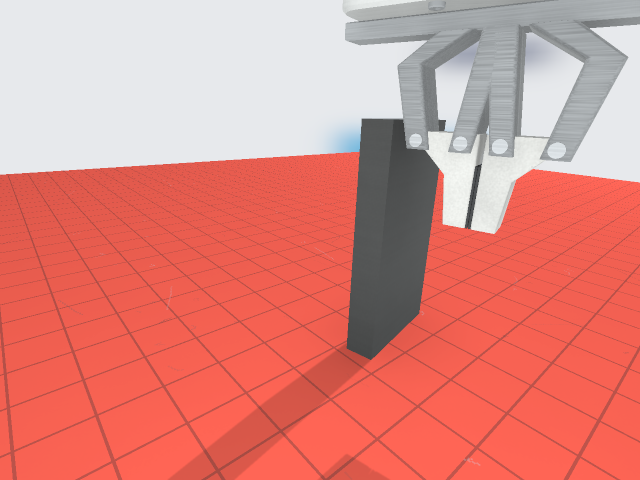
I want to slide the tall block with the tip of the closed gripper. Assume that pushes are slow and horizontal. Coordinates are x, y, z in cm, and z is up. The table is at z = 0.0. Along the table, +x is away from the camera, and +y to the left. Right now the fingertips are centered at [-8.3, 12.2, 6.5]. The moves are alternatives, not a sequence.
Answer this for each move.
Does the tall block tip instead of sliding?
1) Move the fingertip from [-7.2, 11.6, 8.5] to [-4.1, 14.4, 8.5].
Yes.
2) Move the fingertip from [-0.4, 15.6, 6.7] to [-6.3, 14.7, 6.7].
Yes.
